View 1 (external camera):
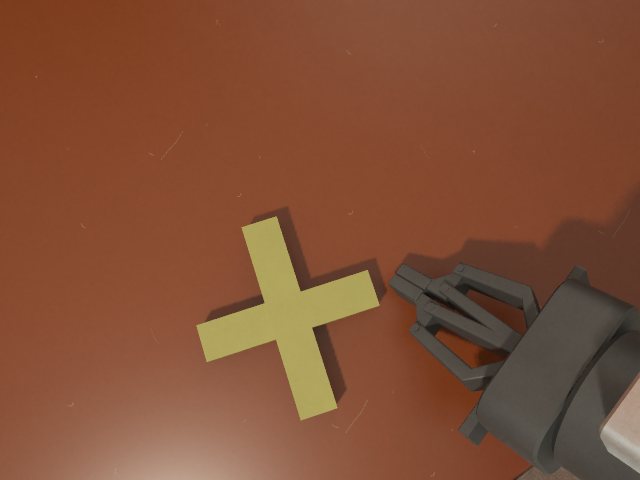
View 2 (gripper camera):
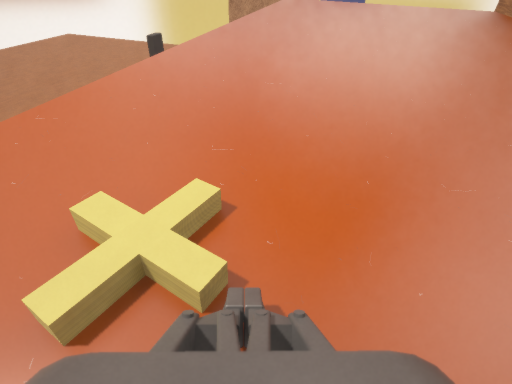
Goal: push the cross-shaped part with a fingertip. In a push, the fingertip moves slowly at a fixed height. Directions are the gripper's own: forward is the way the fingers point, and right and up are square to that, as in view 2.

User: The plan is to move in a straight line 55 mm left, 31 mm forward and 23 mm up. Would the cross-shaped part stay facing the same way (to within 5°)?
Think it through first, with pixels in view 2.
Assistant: The push goes from [244, 305] to [153, 247].
In view 2, it goes mostly left.
The center of mass is at [144, 243].
The push's line passes through the center of mass.
Pushing left, through the center of mass, slides it with almost no turn.
Answer: Yes.

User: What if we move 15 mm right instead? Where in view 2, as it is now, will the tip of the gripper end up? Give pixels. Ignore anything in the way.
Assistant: [274, 305]
